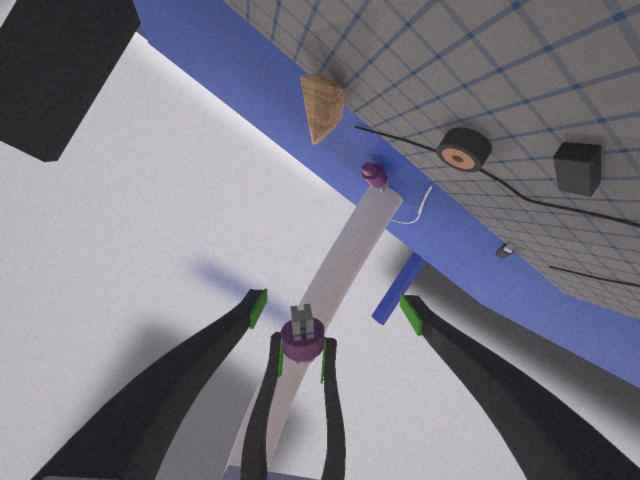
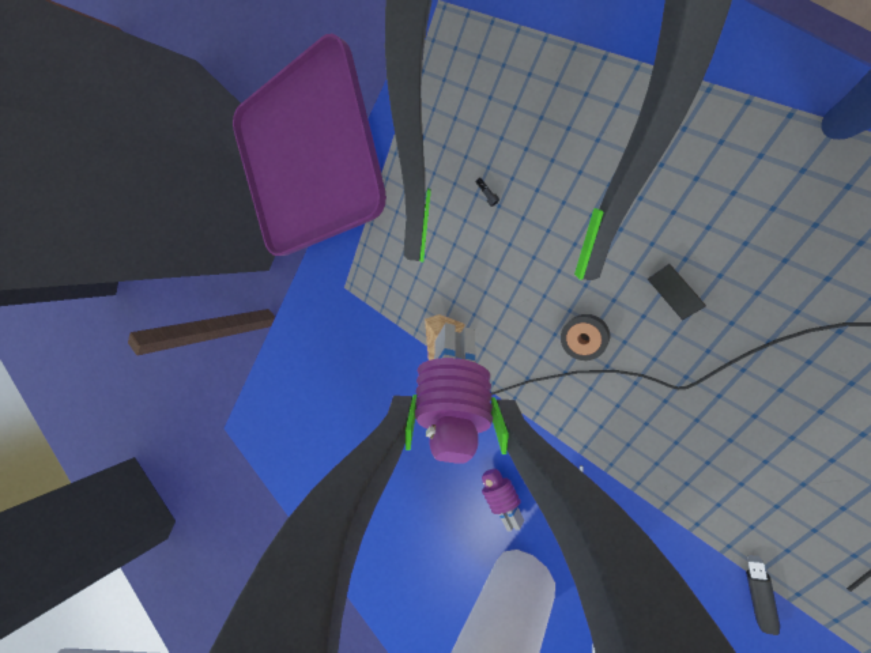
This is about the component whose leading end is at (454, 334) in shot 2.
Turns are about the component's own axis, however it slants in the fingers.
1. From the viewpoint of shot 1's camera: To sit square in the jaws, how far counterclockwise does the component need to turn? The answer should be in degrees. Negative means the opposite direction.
-18

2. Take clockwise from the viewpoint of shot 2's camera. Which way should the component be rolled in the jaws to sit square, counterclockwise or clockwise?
counterclockwise

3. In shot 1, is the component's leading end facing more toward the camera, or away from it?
toward

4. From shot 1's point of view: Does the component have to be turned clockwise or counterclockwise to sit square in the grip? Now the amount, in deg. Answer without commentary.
18° clockwise

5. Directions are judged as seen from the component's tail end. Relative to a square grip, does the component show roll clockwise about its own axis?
yes
